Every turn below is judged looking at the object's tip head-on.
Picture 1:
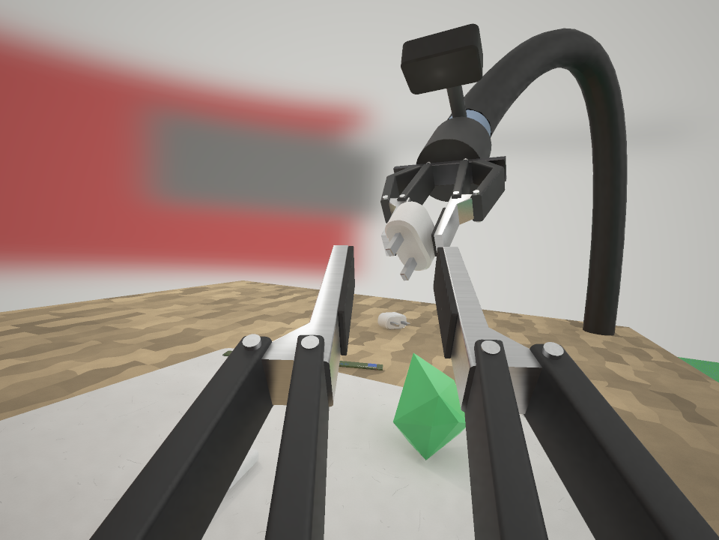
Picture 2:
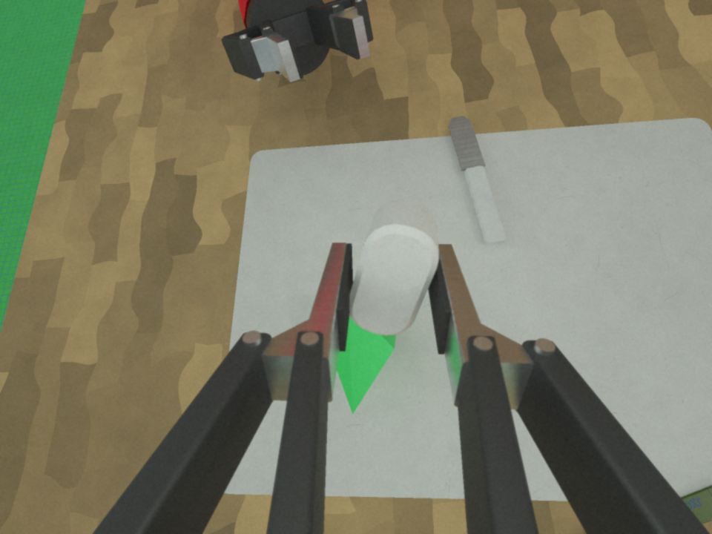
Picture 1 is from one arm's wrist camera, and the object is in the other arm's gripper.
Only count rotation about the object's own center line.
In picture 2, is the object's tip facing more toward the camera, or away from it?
Away

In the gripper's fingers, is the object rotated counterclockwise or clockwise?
Counterclockwise
